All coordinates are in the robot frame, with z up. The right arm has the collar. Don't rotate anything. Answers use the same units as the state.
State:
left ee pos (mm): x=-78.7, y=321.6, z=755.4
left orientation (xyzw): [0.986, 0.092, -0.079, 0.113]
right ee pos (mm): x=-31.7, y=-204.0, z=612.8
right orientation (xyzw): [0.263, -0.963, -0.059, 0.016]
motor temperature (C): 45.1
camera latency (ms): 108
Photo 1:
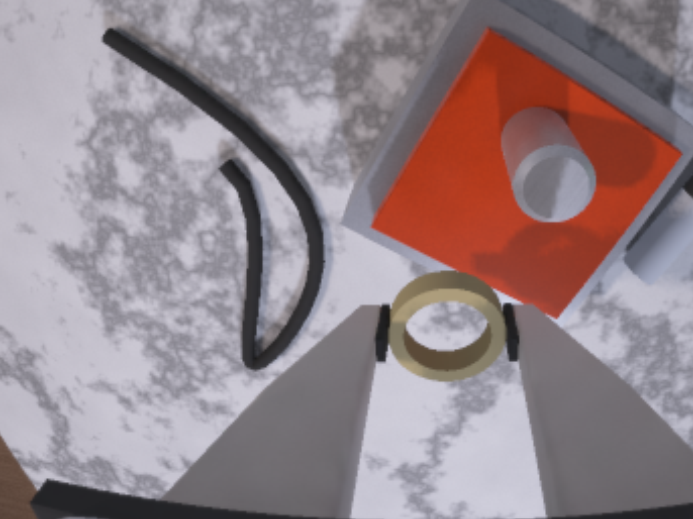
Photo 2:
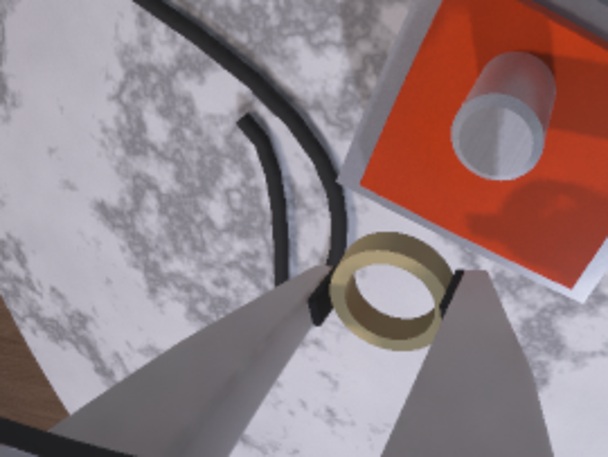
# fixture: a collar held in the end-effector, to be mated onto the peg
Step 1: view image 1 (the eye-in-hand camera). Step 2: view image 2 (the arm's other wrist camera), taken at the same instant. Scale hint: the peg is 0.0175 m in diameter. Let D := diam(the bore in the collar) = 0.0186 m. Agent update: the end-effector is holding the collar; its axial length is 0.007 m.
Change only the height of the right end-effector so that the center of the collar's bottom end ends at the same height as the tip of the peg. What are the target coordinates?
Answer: x=-31.7, y=-204.0, z=609.3
